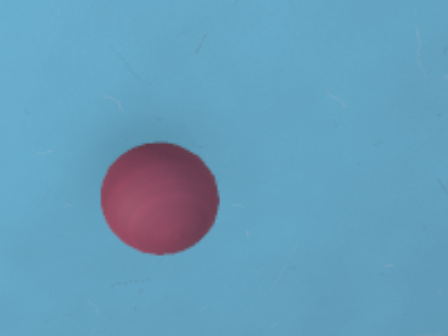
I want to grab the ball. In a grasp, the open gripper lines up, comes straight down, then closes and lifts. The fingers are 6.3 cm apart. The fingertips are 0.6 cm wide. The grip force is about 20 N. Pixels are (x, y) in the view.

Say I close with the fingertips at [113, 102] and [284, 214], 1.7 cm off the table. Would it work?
No
